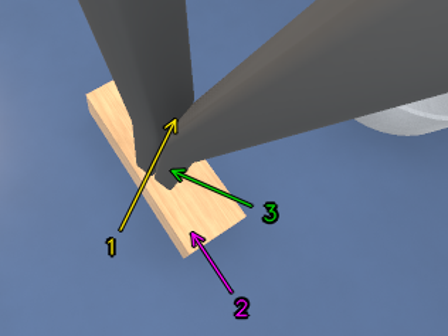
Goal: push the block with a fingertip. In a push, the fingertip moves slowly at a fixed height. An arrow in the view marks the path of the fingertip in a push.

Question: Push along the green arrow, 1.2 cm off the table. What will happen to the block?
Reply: It slides, and turns clockwise by about 20° (seen from above).
